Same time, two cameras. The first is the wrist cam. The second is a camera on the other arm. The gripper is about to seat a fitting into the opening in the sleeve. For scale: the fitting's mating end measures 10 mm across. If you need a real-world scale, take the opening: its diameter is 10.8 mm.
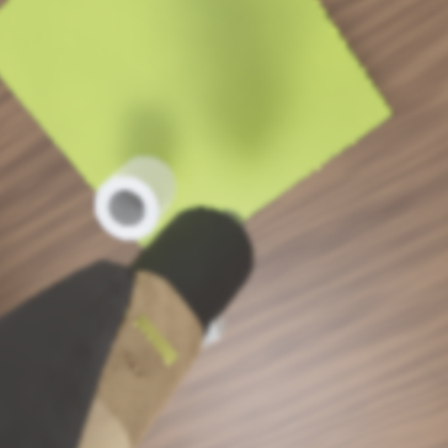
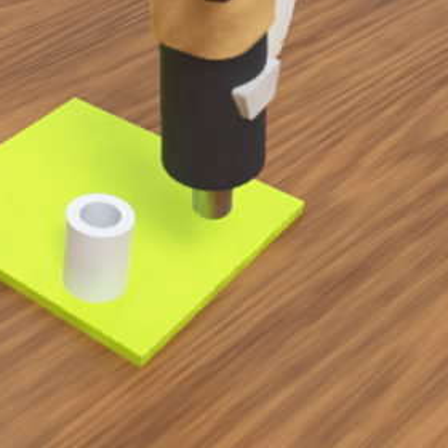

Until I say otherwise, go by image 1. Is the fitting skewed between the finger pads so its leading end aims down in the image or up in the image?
Up
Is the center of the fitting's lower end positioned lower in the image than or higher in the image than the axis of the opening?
Lower
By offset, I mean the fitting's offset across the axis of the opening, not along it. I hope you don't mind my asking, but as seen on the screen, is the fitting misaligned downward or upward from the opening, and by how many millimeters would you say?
Downward, 3 mm
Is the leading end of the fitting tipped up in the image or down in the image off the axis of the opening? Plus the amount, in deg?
Up, 4°
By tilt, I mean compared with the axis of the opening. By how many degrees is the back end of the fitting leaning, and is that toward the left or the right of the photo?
10°, toward the left.
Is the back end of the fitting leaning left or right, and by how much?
Left, 10°
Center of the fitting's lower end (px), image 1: [229, 225]
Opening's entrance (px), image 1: [126, 208]
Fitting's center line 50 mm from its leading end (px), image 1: [156, 314]
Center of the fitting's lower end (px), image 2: [212, 206]
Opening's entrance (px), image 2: [100, 214]
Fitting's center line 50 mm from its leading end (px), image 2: [212, 45]
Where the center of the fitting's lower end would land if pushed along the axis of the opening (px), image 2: [211, 210]
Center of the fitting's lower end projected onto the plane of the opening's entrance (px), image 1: [230, 224]
